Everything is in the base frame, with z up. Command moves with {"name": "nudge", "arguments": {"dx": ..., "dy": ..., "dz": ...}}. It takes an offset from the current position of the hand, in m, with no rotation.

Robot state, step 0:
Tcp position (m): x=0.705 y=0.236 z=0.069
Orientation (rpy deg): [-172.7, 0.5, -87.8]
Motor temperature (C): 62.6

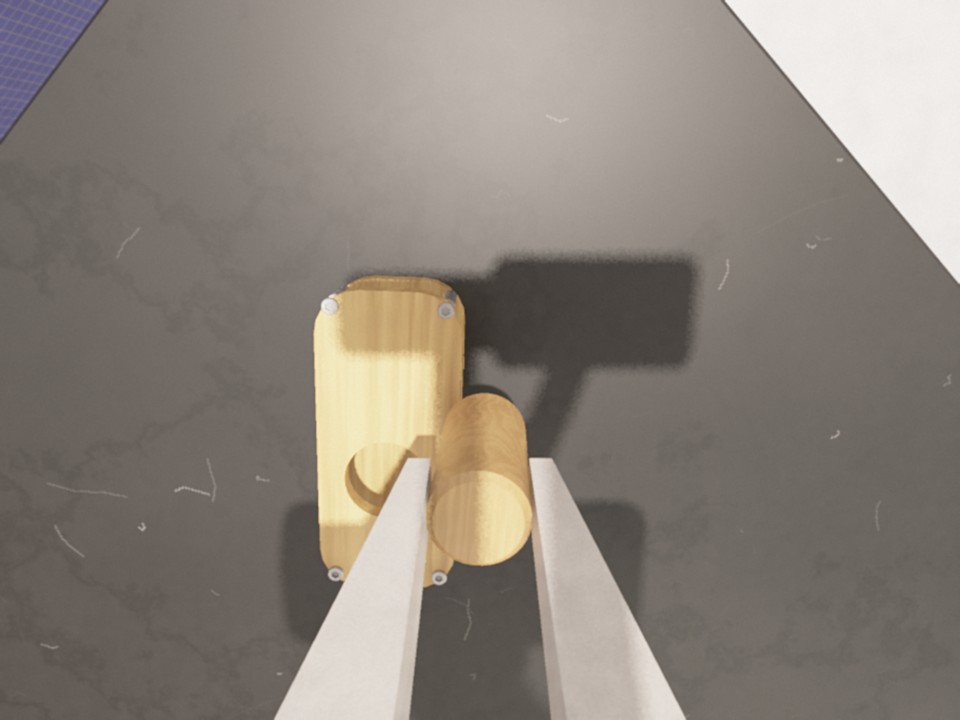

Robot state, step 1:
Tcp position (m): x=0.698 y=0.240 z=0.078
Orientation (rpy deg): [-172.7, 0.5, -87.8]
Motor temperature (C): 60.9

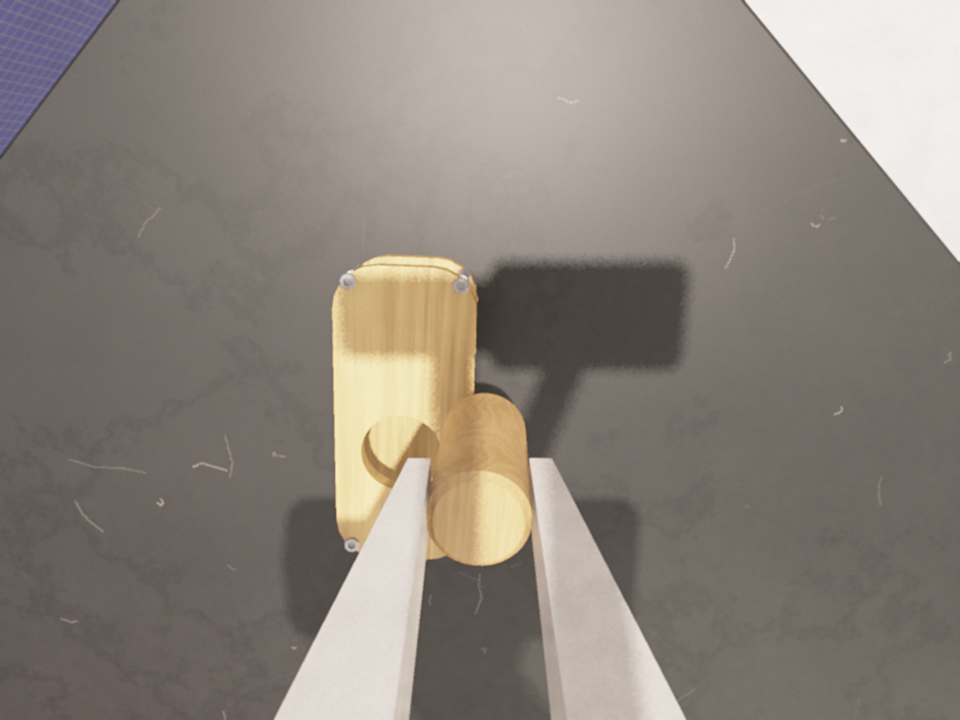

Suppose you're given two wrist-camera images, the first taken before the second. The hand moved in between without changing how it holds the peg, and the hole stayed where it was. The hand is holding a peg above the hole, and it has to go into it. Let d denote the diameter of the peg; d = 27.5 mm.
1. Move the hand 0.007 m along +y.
{"name": "nudge", "arguments": {"dx": 0.000, "dy": 0.007, "dz": 0.000}}

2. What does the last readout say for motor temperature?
60.9 C

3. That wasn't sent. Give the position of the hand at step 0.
x=0.705 y=0.236 z=0.069
